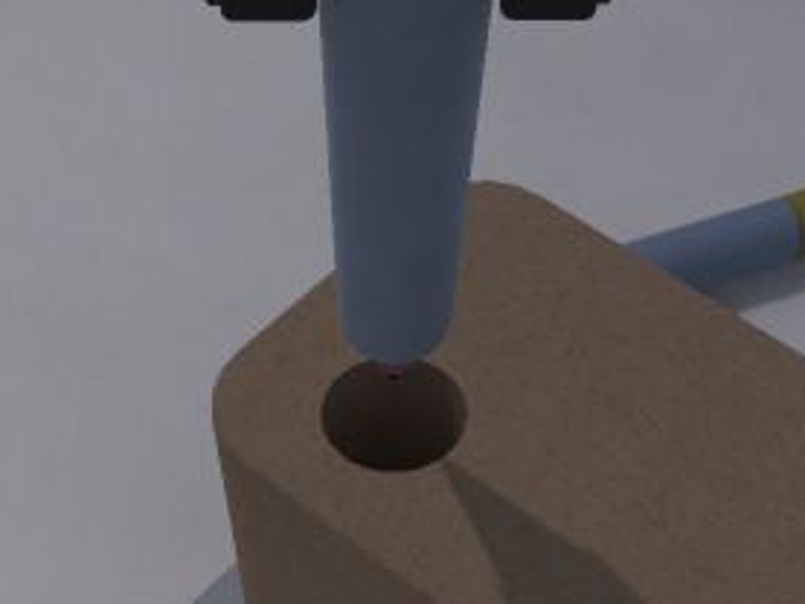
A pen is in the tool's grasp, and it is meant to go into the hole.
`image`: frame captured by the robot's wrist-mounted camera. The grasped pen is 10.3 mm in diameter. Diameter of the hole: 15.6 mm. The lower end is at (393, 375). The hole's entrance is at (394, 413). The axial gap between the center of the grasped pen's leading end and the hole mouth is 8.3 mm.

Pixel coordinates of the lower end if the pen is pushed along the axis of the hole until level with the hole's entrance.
(393, 428)
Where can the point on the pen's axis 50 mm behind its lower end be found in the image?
(401, 108)
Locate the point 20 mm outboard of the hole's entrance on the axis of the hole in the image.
(392, 273)
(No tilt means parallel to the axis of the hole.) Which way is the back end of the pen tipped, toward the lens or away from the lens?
Toward the lens
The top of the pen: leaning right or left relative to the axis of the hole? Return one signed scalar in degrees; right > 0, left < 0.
1
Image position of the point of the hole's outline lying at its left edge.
(320, 414)
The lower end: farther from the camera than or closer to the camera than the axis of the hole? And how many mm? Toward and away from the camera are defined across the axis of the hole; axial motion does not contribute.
Closer, 2 mm
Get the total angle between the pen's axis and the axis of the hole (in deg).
21°
